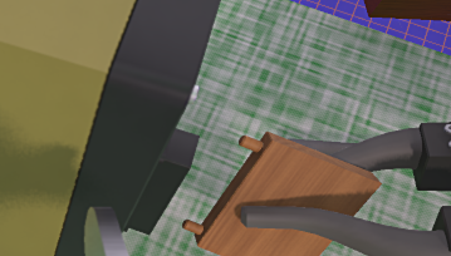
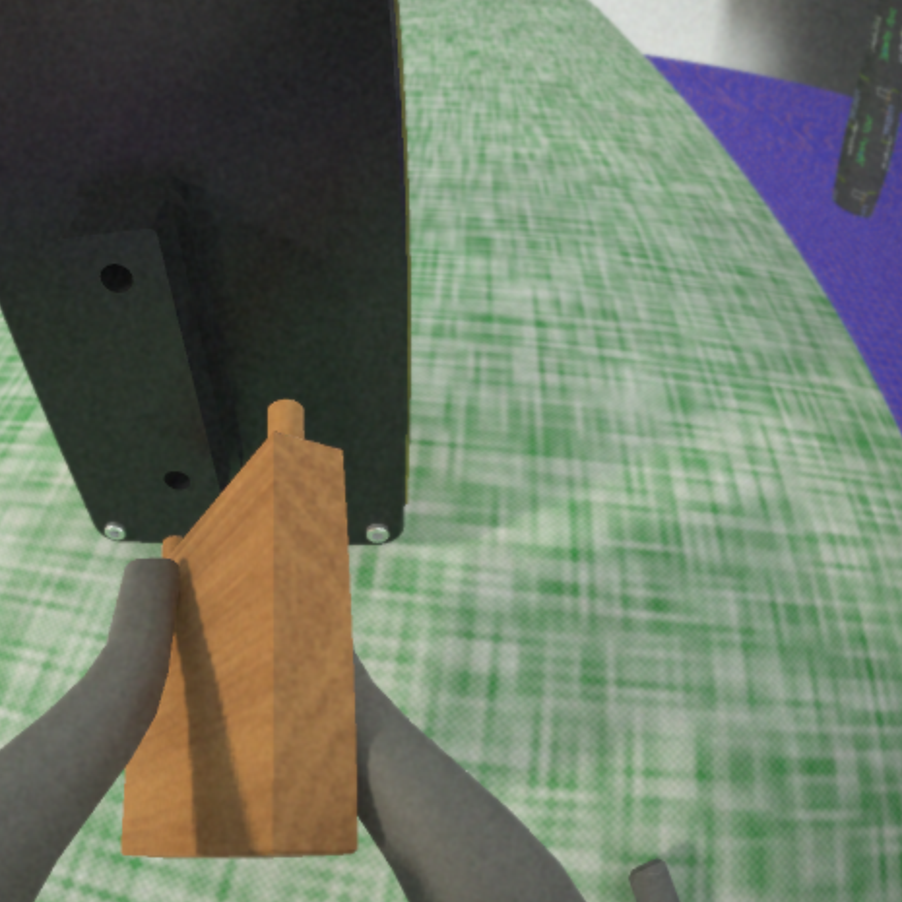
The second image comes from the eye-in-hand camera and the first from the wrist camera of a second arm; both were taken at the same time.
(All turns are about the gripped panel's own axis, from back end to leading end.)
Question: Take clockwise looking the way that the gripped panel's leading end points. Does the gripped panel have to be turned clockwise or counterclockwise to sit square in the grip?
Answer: Counterclockwise

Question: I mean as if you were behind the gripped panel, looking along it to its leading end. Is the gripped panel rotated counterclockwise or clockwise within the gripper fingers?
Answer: Clockwise

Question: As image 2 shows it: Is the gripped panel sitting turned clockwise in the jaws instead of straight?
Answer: Yes
